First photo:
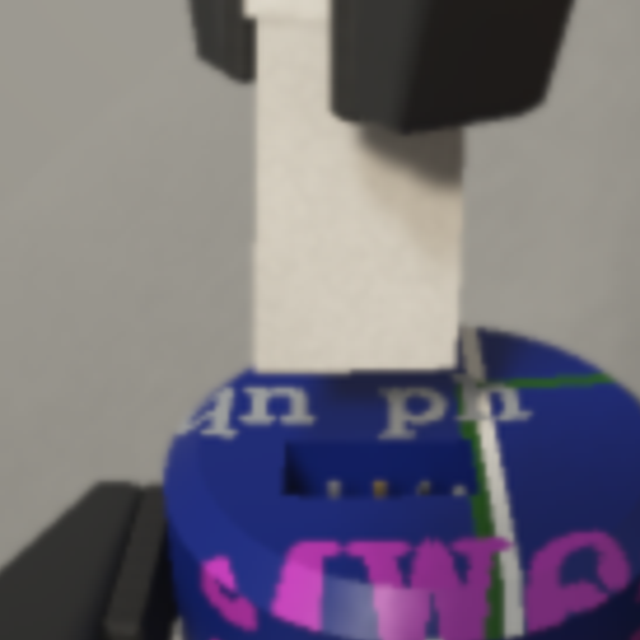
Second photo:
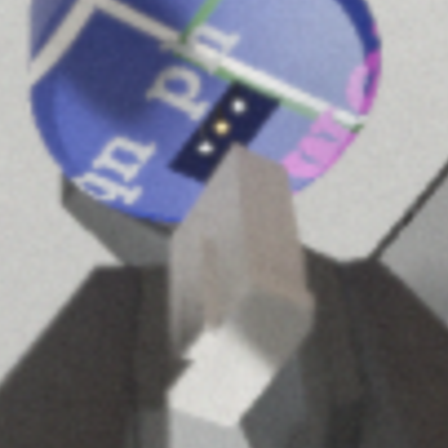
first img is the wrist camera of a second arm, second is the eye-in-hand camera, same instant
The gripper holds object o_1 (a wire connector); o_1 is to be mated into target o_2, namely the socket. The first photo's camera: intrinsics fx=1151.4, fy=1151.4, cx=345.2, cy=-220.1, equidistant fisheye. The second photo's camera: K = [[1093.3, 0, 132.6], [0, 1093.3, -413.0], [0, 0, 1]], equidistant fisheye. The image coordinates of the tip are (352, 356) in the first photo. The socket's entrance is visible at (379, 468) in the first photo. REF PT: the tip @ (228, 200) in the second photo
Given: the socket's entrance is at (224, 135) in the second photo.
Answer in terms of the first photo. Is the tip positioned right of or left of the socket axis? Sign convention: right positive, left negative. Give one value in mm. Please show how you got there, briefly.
Tip at (352, 356), socket at (379, 468)
Gap along the axis ≈ 9.3 mm
Pushed straight in, it lands at (352, 467)
Its miss has a component of 26.8 px left
Scale that way ≈ 15.3 px/mm
Offset = 26.8 / 15.3 = 1.8 mm
Answer: -1.8
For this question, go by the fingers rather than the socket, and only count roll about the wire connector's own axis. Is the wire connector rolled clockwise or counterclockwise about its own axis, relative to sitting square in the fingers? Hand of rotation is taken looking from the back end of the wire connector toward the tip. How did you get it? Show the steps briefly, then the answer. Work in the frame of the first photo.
Across its tip, its midline runs from (255, 356) to (448, 353)
Square in the fingers, that would run from (267, 375) to (430, 336)
So it's rolled about 28° clockwise
Answer: clockwise
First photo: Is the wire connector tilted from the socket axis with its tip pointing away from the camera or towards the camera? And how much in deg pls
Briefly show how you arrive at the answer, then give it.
Tip at (352, 356)
10 mm back along its center line: (355, 208)
If it were straight, that would be at (352, 217)
The difference has a component of 11.3 px away from the camera
At about 7.23 px/mm, that's 11.3 / 7.23 = 1.6 mm
Its back end leans asin(1.6 / 10) = 9° that way, so its tip points towards the camera
Answer: 9 degrees towards
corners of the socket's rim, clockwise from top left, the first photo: (286, 441), (471, 439), (479, 494), (281, 496)
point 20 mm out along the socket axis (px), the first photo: (381, 206)
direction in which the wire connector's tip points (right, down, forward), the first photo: [-0.02, 1.00, -0.08]
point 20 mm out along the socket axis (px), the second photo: (260, 259)
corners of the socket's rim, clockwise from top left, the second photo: (234, 78), (283, 100), (214, 189), (164, 167)
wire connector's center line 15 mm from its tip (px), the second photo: (235, 292)
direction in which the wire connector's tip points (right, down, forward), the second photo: [0.04, 0.01, 1.00]
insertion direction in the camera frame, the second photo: [-0.08, -0.10, 0.99]
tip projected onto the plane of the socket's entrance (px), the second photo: (213, 147)
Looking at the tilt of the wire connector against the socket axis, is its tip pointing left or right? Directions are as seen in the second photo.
right
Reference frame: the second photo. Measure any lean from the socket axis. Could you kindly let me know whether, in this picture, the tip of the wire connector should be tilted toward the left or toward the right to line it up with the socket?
The tip should be tilted toward the left.
